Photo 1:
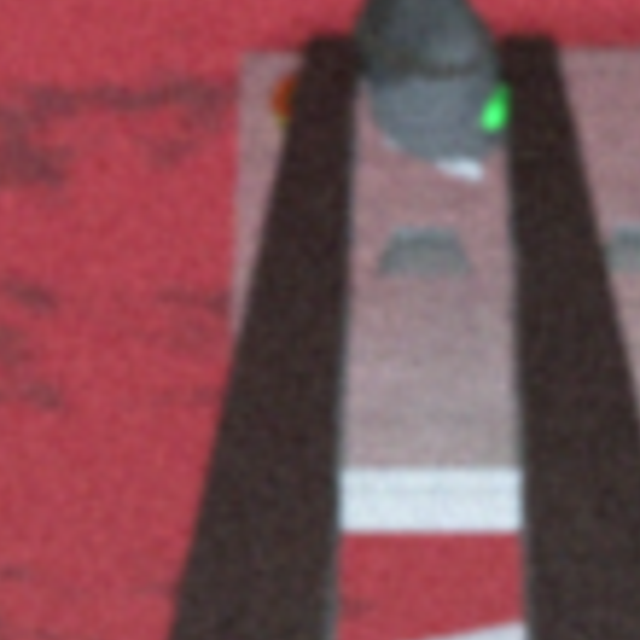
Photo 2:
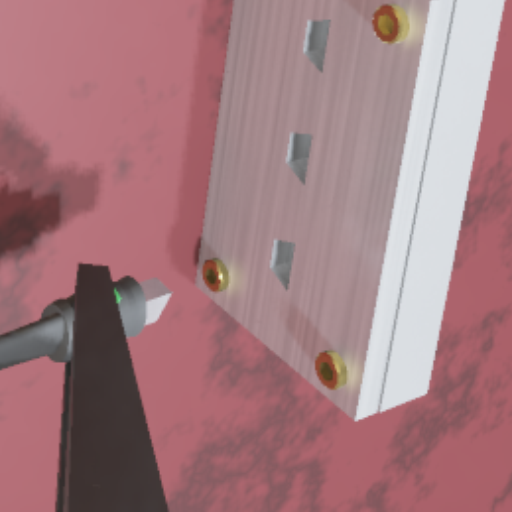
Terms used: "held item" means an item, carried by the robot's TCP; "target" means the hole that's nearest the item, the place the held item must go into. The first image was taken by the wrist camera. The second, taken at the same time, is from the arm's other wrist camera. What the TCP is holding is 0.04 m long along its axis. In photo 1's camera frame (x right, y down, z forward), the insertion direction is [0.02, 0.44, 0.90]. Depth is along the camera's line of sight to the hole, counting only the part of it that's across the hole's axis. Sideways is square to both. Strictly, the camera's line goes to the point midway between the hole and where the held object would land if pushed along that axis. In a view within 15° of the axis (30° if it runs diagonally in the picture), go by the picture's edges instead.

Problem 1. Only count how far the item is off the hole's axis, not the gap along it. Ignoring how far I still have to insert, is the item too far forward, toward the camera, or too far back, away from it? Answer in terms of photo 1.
It's too far forward.
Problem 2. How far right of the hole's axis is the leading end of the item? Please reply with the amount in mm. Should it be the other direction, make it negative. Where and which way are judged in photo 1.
+2
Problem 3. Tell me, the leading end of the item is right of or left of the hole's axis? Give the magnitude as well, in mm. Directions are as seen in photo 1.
right, 2 mm
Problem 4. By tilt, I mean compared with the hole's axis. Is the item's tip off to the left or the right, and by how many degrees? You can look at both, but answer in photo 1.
The right, 4°
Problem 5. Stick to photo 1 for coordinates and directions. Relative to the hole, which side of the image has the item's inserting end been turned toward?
Right
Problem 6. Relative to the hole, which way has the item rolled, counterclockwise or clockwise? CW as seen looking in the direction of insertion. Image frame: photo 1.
clockwise
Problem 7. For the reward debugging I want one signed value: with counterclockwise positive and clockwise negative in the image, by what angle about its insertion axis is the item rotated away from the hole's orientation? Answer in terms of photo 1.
-24°
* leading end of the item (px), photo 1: (444, 144)
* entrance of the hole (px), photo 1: (423, 251)
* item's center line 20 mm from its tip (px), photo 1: (421, 19)
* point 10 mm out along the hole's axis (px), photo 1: (420, 204)
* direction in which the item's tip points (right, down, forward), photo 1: [0.09, 0.43, 0.90]
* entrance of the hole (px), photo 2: (281, 260)
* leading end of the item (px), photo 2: (158, 296)
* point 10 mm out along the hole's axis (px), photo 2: (234, 274)
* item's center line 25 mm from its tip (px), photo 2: (11, 348)
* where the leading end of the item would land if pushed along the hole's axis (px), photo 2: (295, 256)
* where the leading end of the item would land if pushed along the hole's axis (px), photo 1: (450, 280)
